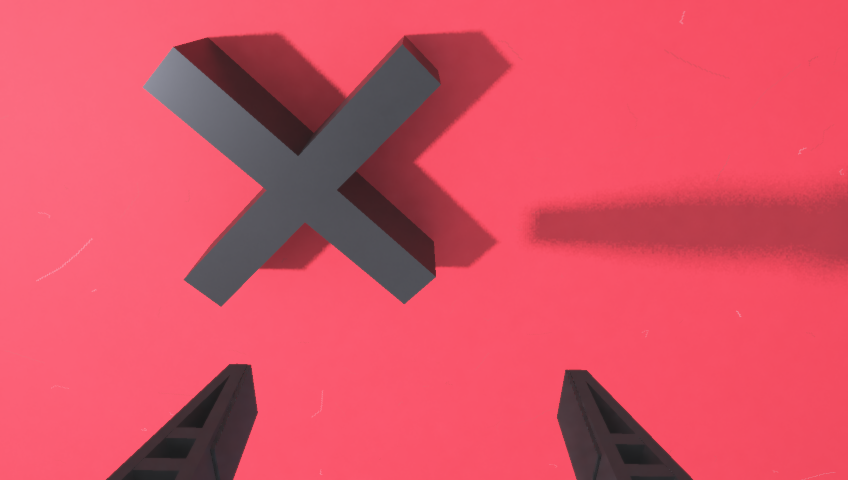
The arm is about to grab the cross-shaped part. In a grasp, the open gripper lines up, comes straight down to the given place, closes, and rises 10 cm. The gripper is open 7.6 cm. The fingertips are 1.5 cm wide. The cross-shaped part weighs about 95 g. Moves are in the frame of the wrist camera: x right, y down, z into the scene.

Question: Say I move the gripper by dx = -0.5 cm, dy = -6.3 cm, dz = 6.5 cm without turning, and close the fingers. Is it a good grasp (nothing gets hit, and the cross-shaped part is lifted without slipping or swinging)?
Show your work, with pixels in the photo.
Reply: Open fingertips: (297, 169) and (503, 174)
Their height above the table: 1.2 cm
Way in: a finger hits the cross-shaped part at (286, 206).
Answer: No

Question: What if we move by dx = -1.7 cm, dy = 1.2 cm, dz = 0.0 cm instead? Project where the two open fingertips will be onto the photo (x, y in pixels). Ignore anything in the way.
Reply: (185, 437) and (492, 441)

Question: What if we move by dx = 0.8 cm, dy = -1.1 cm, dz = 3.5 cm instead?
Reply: (316, 323) and (559, 327)

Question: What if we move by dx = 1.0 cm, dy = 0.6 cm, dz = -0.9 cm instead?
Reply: (286, 426) and (614, 431)

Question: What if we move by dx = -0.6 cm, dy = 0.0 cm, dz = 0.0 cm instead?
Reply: (229, 388) and (535, 393)

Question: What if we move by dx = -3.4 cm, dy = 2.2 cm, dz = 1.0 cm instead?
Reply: (138, 462) and (424, 465)

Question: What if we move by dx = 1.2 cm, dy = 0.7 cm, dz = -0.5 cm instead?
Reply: (297, 423) and (614, 428)

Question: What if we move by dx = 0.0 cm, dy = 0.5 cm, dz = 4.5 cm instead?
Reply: (298, 366) and (526, 370)
